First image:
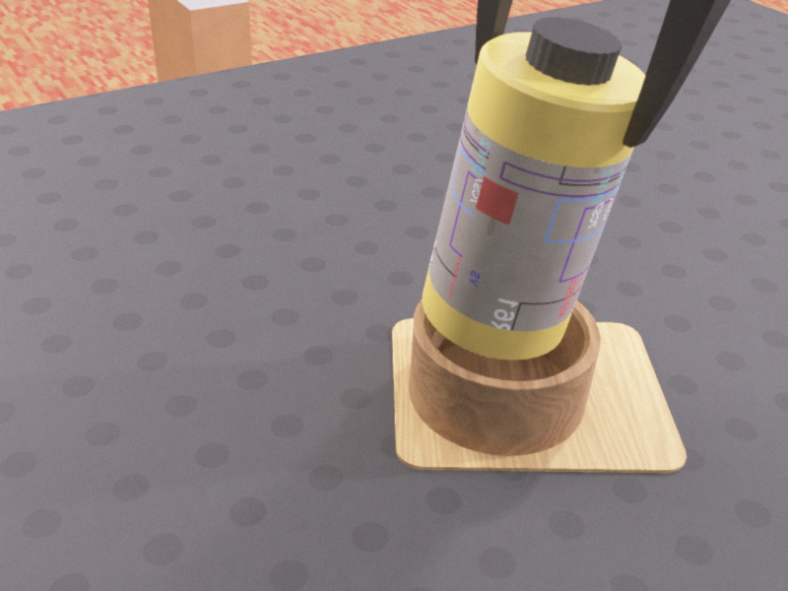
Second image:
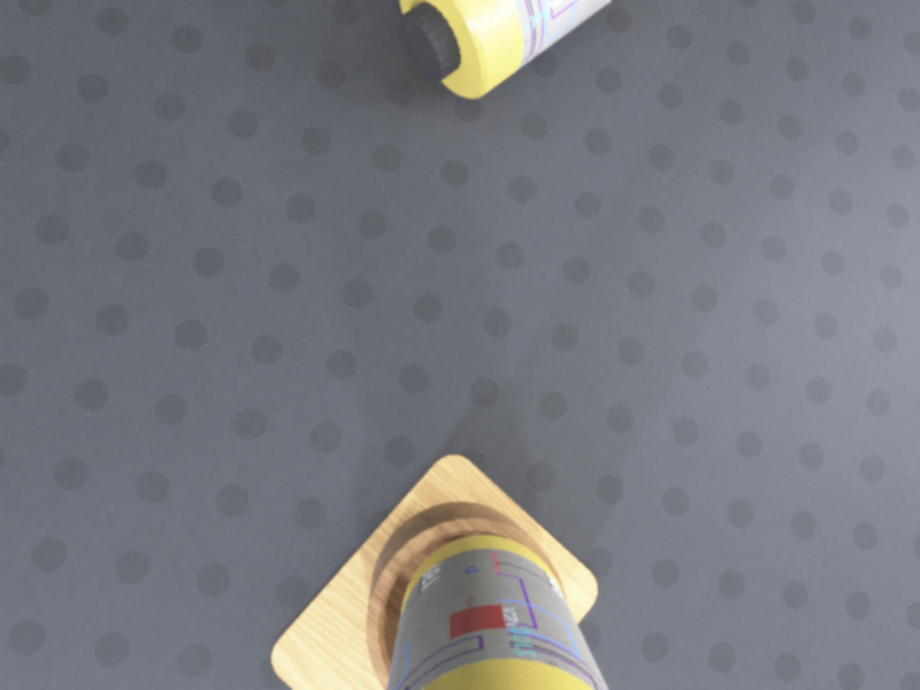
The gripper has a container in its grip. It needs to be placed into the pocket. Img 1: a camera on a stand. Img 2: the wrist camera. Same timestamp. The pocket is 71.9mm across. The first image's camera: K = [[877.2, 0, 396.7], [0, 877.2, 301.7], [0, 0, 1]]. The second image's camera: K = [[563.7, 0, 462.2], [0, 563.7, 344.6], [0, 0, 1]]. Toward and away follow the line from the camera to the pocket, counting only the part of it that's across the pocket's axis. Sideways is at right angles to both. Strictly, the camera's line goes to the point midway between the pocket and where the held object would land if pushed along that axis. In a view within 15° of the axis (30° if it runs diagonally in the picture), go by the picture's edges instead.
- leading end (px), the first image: [492, 313]
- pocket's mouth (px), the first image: [506, 325]
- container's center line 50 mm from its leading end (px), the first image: [520, 221]
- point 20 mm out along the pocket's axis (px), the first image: [512, 290]
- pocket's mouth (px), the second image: [469, 623]
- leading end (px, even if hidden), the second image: [483, 614]
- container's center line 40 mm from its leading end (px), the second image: [490, 669]
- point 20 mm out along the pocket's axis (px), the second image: [477, 644]
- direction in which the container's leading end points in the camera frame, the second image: [-0.02, 0.02, 1.00]
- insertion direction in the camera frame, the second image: [-0.12, 0.10, 0.99]
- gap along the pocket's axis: 7 mm
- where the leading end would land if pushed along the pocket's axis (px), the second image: [480, 608]
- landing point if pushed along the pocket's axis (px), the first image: [490, 326]

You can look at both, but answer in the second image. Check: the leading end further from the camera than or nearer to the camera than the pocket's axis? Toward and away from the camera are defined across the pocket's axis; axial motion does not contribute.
nearer

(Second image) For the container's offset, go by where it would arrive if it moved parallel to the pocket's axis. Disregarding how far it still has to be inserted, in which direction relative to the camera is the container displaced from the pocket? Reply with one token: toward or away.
toward

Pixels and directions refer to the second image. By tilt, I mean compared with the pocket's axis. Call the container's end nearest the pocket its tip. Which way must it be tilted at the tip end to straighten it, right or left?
left

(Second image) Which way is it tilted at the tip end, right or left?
right

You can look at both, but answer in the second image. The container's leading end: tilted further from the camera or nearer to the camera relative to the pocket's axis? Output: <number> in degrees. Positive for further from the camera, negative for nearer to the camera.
-2

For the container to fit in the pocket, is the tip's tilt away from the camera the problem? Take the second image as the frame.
No
